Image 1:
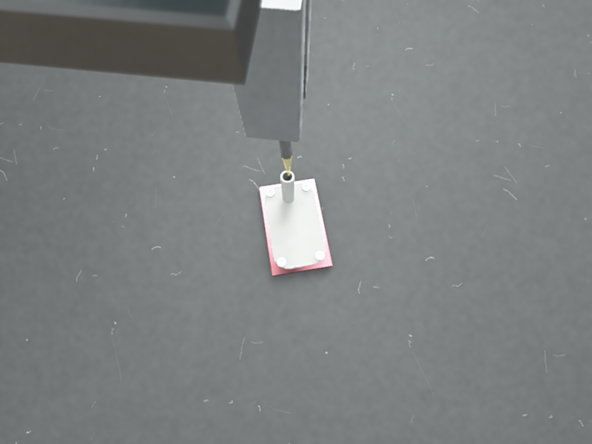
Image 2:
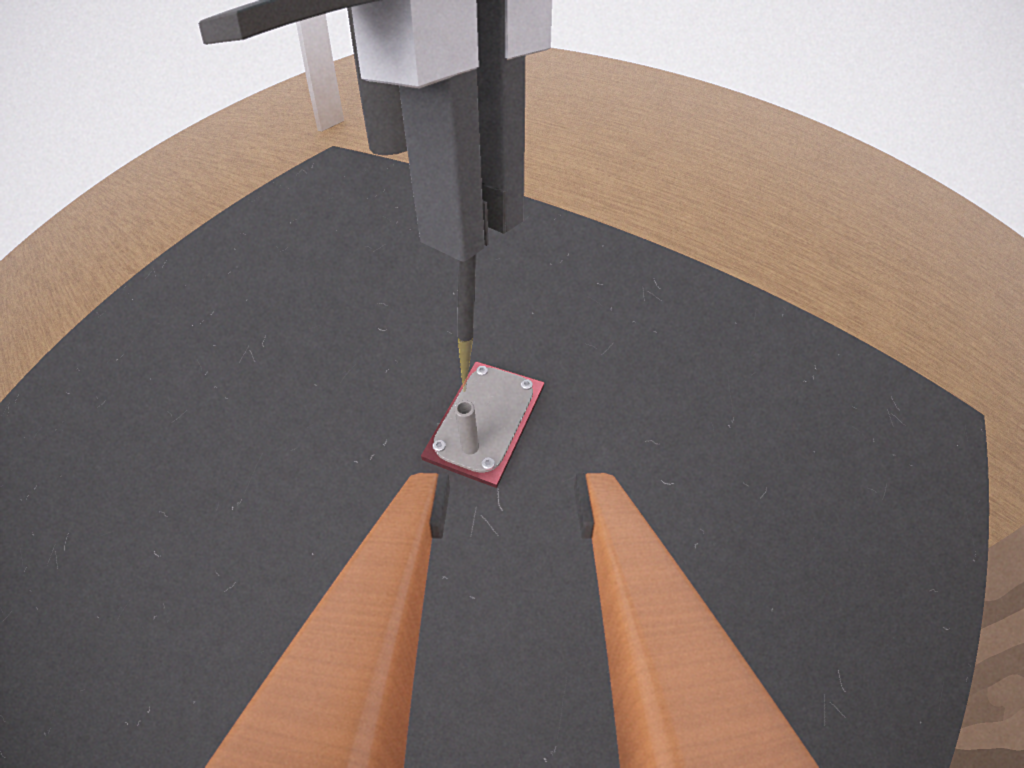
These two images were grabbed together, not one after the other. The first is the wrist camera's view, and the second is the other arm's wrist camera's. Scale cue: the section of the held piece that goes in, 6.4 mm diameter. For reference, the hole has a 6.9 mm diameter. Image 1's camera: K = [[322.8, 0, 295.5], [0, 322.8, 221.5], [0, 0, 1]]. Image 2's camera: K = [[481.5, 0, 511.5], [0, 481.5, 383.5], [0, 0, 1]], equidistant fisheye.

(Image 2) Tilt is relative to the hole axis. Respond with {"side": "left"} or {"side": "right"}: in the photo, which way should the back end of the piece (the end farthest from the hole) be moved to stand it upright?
{"side": "left"}

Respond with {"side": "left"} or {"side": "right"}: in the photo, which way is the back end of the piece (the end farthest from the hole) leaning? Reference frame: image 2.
{"side": "right"}

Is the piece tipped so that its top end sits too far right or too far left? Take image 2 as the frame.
right

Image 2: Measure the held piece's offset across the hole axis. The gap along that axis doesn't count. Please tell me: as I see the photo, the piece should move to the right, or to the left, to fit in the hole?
To the left

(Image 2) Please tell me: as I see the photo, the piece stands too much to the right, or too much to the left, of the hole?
Too much to the right

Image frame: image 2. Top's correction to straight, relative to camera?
5° toward the camera.

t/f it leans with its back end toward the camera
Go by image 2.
false

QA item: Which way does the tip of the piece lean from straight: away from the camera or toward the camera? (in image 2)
The tip leans 5° toward the camera.

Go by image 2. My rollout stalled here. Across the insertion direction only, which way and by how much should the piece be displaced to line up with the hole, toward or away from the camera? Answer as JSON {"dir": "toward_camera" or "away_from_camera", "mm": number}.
{"dir": "toward_camera", "mm": 3.2}
